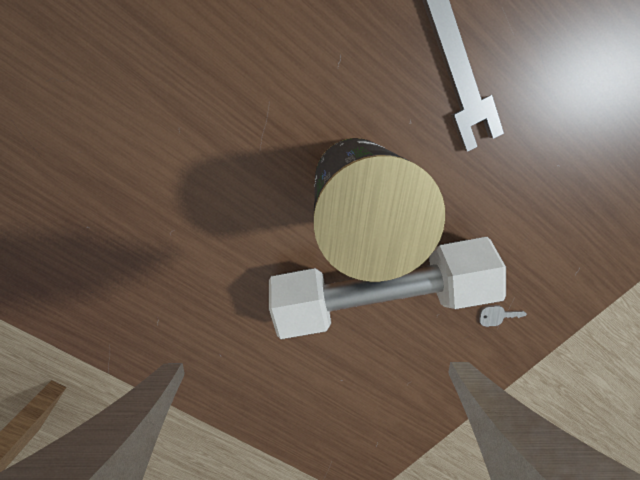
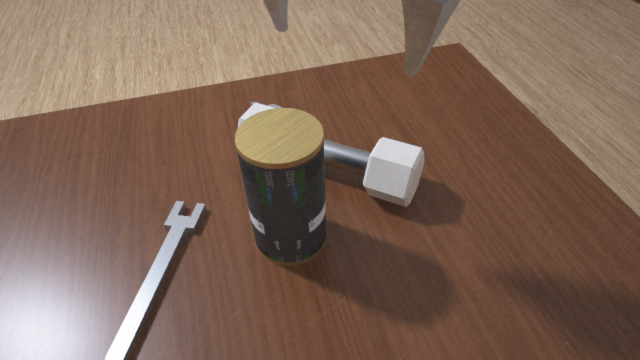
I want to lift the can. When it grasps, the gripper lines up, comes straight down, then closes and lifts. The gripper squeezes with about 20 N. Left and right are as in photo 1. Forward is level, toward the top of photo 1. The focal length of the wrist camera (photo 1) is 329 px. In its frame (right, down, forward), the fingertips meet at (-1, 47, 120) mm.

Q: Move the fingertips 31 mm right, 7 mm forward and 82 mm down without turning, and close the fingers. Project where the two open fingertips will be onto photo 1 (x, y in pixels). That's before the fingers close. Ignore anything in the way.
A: (286, 258) and (450, 258)

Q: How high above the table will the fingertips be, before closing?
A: 102 mm

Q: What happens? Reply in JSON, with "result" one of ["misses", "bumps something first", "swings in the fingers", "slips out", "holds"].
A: {"result": "slips out"}

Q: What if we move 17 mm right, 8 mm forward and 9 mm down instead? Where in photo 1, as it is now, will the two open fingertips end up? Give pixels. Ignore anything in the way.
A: (233, 333) and (487, 332)

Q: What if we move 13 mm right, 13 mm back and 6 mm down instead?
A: (228, 384) and (472, 382)
